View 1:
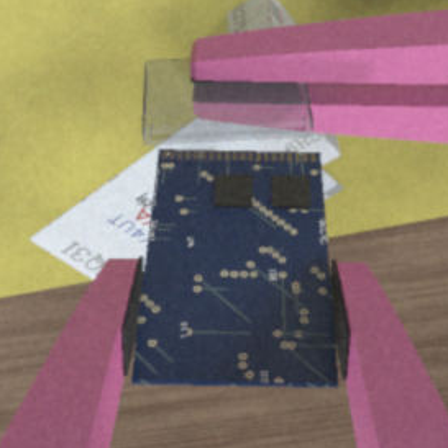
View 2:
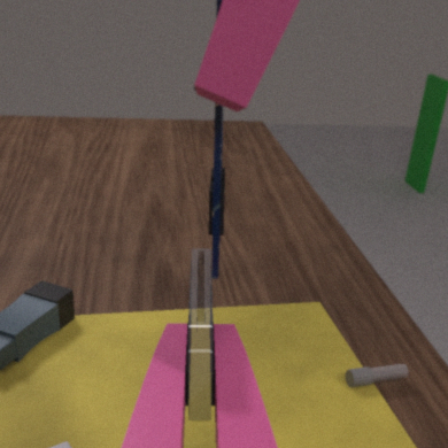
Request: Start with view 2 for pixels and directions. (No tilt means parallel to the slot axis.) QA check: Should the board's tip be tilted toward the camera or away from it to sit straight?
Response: The tip should be tilted 4° away from the camera.
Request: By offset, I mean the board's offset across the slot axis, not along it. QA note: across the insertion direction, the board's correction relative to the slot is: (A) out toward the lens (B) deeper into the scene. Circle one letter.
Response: B
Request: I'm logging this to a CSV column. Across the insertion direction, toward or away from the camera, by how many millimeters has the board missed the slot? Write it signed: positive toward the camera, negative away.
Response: 3
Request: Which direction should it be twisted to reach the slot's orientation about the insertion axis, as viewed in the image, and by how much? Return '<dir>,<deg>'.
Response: counterclockwise,2
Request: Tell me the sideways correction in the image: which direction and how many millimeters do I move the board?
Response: Left, 4 mm
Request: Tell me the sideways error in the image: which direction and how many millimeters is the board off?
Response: Right, 4 mm
